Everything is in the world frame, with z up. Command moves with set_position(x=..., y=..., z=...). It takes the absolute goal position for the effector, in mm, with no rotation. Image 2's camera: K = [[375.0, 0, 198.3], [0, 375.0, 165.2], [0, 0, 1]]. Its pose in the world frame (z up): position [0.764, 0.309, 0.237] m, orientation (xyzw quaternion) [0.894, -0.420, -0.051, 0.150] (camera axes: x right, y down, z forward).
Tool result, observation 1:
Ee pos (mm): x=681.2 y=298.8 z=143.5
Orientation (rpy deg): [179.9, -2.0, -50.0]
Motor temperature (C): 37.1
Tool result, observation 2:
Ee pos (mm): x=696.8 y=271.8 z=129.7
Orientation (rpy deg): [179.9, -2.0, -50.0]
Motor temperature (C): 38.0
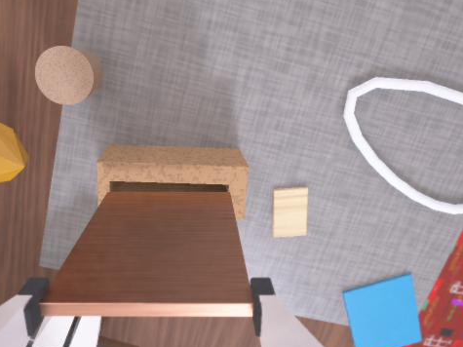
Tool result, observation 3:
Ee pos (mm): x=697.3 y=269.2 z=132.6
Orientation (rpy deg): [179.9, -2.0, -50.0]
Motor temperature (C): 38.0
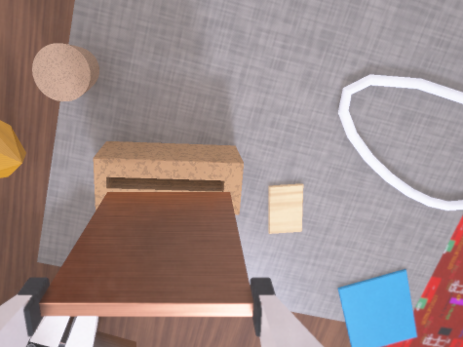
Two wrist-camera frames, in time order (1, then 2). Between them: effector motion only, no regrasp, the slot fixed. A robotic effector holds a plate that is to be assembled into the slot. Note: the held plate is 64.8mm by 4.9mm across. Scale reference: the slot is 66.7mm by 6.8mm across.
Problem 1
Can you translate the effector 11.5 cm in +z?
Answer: set_position(x=697.3, y=269.2, z=247.6)

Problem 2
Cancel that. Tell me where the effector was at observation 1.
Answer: x=681.2 y=298.8 z=143.5
